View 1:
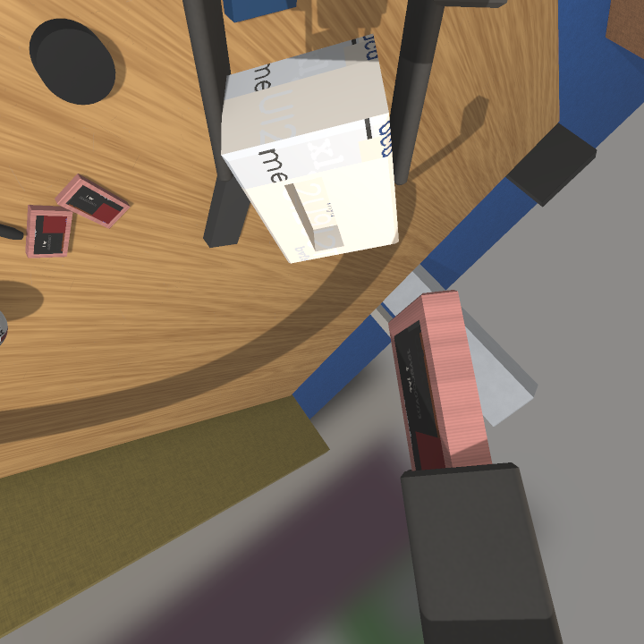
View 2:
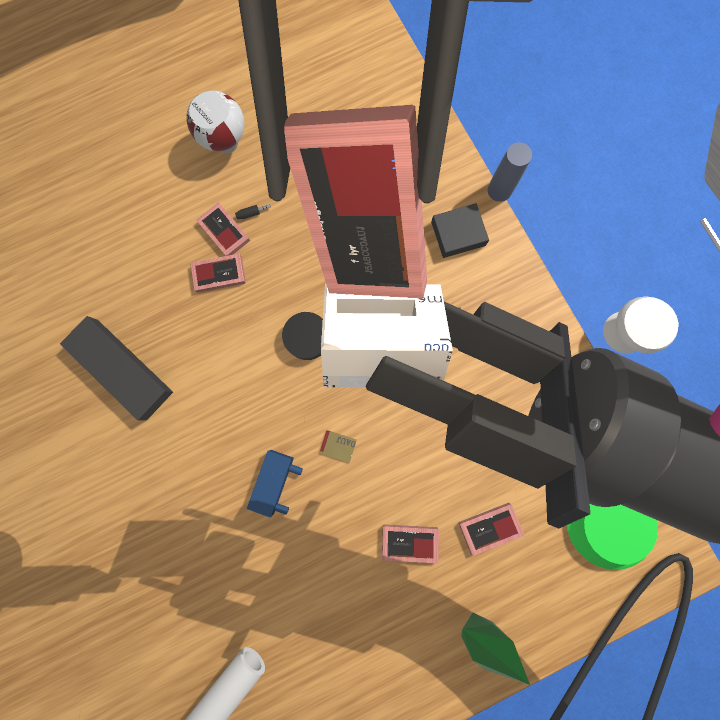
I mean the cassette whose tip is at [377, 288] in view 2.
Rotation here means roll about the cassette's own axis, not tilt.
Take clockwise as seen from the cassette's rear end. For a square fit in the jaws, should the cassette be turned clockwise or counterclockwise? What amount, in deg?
counterclockwise, 15°
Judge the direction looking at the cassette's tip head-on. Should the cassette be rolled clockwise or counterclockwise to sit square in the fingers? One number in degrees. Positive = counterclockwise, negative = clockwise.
-15
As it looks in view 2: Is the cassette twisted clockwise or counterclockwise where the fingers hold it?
clockwise
